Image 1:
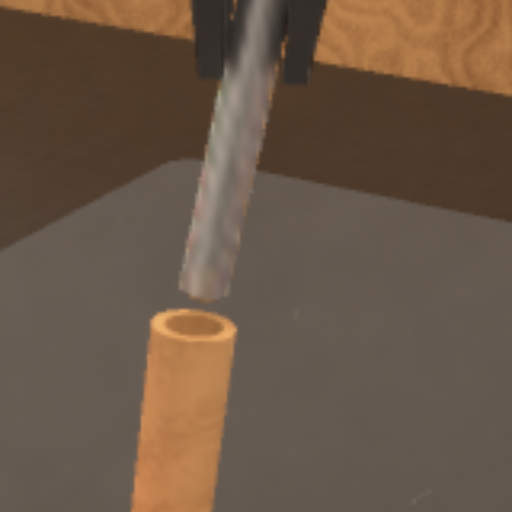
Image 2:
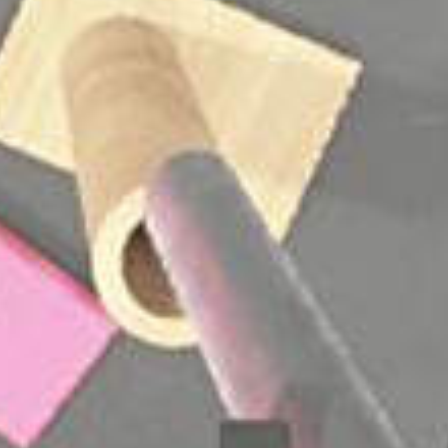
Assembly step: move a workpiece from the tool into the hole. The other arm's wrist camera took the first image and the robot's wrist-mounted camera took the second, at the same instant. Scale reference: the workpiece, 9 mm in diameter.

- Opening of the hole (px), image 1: (193, 325)
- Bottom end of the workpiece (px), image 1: (202, 294)
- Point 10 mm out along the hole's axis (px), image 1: (200, 271)
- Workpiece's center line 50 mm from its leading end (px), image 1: (263, 7)
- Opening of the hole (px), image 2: (178, 262)
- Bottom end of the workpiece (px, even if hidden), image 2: (190, 195)
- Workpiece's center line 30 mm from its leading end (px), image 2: (291, 389)
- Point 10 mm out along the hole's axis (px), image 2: (194, 316)
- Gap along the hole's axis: 3.3 mm
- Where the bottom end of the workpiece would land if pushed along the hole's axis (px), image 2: (184, 181)
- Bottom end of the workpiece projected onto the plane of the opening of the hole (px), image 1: (200, 311)
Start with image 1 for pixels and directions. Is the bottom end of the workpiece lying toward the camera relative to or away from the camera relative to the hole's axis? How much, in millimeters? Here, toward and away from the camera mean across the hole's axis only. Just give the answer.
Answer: Away, 7.3 mm
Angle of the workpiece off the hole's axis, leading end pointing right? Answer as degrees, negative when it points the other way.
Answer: -5
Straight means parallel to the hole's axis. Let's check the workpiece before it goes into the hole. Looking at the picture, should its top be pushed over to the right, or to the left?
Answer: Left
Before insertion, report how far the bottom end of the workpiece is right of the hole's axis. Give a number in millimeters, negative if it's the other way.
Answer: 0.9
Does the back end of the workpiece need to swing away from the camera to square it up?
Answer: Yes
